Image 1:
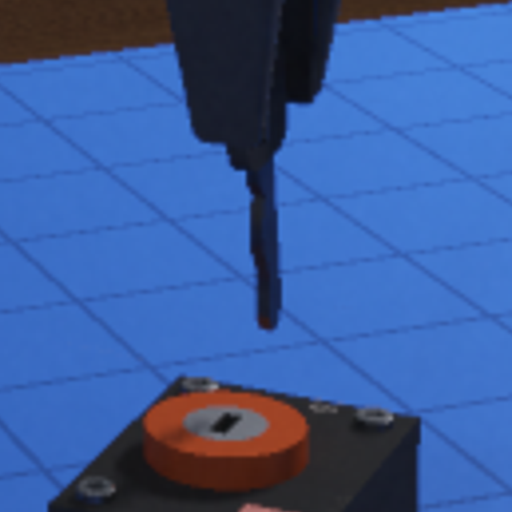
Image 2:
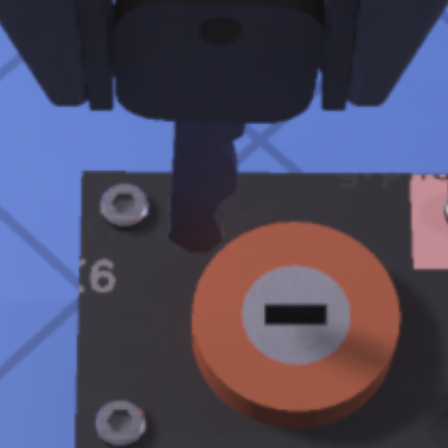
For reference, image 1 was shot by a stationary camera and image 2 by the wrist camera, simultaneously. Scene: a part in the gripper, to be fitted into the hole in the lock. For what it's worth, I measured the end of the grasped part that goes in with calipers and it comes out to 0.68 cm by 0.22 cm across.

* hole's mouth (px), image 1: [225, 423]
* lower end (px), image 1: [268, 327]
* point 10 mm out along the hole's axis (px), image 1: [225, 362]
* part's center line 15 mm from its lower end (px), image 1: [263, 237]
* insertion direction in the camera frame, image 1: [0.04, 0.98, 0.20]
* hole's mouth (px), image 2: [296, 314]
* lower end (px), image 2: [198, 243]
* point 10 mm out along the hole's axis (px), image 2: [301, 274]
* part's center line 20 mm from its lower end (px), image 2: [207, 150]
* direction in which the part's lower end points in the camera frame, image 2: [-0.06, 0.24, 0.97]
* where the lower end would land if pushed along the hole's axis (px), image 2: [198, 292]
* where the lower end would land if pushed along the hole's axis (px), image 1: [269, 399]

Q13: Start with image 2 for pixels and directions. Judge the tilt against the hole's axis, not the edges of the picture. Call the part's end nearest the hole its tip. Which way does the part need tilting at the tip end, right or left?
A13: Right

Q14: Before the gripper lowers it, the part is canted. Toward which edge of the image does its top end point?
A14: Right

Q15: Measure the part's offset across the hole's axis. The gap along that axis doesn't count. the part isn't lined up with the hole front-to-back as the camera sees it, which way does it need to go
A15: forward, toward the camera

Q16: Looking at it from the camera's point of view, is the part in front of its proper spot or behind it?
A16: behind

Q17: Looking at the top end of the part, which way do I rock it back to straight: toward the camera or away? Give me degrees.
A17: Away from the camera, 2.0°

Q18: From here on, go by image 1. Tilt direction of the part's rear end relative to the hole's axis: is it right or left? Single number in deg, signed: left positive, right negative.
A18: 2.9

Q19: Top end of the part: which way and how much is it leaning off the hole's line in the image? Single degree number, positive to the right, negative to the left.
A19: -2.9°
